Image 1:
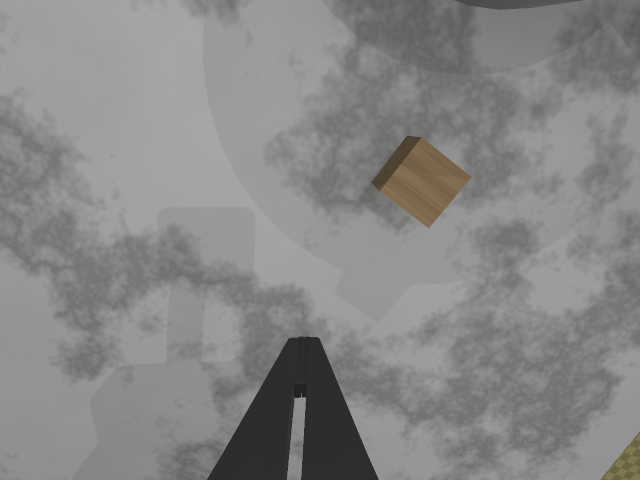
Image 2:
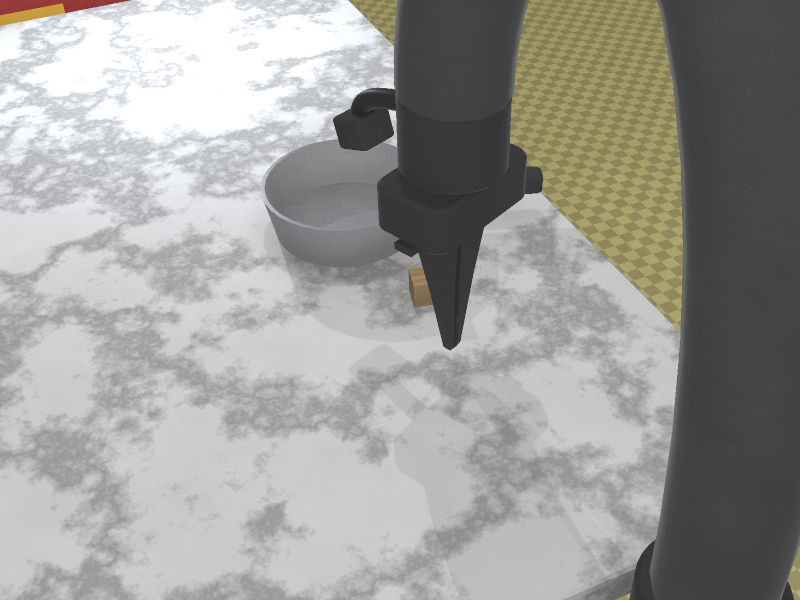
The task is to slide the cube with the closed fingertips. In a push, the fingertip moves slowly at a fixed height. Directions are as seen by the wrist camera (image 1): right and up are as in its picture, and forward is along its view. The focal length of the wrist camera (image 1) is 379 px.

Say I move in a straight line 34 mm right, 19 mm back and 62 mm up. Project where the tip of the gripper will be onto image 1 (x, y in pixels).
(397, 184)

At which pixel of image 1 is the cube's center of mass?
(417, 179)

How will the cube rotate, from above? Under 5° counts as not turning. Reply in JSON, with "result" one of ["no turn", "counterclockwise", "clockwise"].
{"result": "clockwise"}
